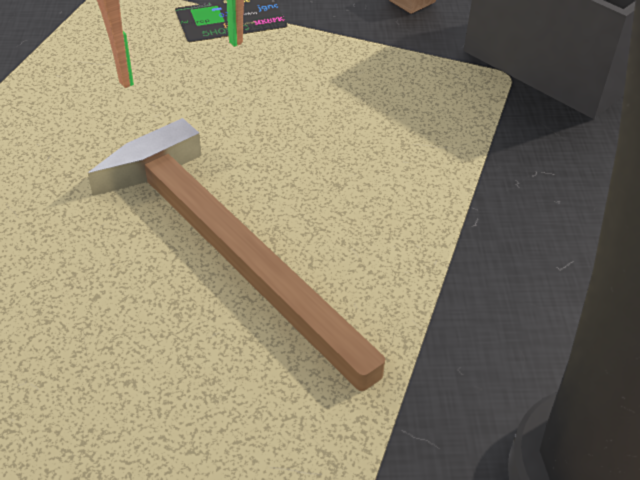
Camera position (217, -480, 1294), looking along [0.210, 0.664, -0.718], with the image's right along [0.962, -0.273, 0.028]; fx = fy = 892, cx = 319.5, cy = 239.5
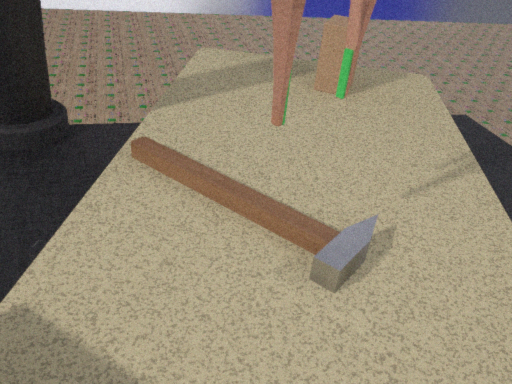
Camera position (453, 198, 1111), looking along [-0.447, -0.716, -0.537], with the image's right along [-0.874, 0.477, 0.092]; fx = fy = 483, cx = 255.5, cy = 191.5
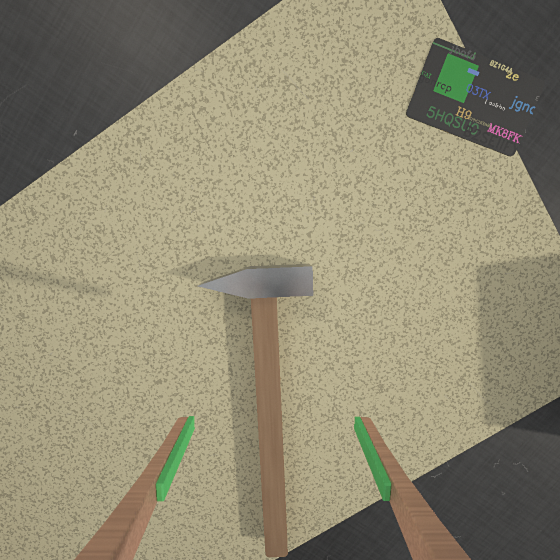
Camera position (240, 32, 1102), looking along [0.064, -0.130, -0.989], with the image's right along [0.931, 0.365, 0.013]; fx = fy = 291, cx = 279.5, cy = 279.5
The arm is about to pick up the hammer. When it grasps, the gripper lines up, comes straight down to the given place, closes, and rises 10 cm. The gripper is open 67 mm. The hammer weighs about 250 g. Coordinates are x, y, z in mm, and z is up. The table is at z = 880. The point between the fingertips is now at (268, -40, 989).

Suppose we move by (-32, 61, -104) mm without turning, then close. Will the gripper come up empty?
Yes.

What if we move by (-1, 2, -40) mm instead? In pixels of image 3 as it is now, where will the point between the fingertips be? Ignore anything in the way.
(274, 374)

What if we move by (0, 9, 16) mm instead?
(283, 428)
